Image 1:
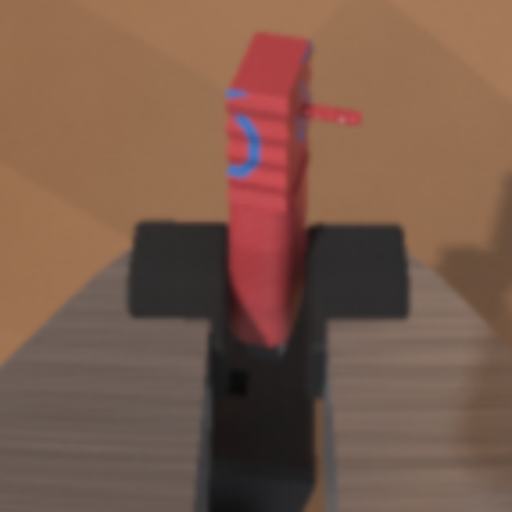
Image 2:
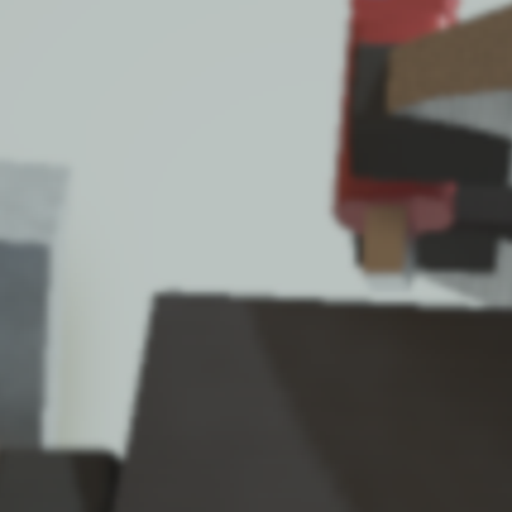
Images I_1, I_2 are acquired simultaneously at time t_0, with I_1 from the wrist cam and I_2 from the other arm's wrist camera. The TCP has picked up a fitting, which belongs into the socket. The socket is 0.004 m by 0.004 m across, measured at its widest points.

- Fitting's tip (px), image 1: (267, 346)
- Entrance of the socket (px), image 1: (231, 381)
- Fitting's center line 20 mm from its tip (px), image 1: (269, 221)
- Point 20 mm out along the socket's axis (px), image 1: (266, 268)
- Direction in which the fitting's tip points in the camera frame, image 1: [-0.01, 0.80, 0.60]
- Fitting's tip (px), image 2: (387, 283)
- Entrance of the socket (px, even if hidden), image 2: (383, 332)
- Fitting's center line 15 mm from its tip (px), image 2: (396, 138)
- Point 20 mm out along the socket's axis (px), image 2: (395, 155)
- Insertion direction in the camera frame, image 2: [-0.08, 0.80, -0.60]
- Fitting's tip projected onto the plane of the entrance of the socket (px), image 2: (382, 351)
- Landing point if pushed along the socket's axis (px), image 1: (254, 384)
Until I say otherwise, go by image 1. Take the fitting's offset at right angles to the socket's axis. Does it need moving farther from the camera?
No.
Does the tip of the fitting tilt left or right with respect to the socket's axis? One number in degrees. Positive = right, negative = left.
+11
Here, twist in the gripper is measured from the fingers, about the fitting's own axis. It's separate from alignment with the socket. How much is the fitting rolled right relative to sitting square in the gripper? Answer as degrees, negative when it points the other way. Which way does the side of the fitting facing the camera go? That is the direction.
-13
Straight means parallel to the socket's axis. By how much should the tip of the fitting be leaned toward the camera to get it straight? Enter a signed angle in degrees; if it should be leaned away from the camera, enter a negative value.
3°
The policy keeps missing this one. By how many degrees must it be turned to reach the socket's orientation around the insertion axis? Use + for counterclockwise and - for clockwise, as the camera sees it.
13°
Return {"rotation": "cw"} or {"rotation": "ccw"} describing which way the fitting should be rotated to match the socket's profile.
{"rotation": "ccw"}
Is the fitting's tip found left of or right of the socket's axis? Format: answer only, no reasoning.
Right
